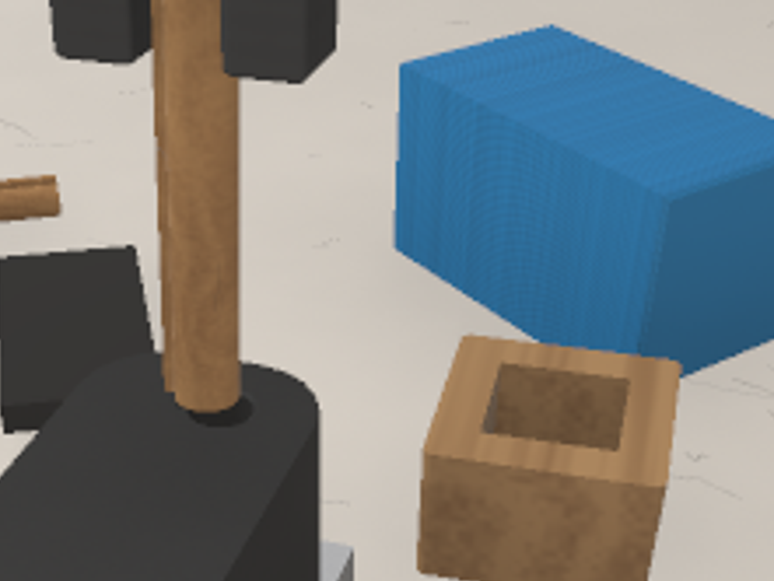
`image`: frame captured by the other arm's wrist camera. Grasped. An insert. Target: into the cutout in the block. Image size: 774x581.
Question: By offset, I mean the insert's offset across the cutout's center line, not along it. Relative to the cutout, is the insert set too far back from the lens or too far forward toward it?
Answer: Too far forward toward the lens, 8 mm.
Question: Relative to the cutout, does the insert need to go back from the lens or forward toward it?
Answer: Back from the lens, 8 mm.
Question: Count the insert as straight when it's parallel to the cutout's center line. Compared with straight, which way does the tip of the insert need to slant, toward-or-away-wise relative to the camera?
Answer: Away from the camera
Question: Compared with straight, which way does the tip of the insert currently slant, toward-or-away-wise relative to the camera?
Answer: Toward the camera
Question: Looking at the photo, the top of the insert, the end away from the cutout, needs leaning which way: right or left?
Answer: left
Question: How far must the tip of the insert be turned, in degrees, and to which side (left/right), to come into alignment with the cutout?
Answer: 2.5 degrees, right
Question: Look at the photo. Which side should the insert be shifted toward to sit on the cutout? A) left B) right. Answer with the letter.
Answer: B
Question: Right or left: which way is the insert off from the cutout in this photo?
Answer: It's off to the left.
